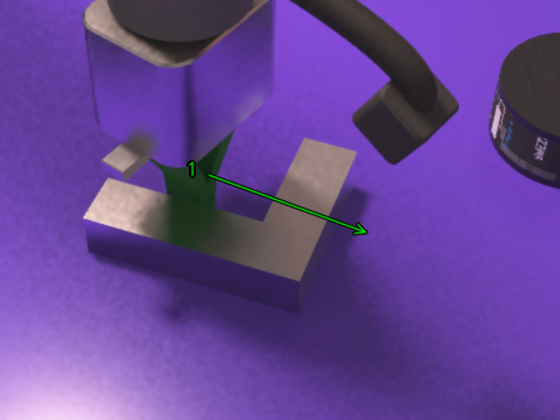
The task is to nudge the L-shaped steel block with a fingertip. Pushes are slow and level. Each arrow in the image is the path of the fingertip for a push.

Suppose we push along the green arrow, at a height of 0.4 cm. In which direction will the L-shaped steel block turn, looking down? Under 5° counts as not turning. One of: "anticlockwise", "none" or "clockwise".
clockwise

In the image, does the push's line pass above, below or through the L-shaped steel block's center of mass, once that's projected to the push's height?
Above it

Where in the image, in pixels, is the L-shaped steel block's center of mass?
(241, 229)

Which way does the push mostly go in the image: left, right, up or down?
right

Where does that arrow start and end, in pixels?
From (208, 175) to (365, 232)
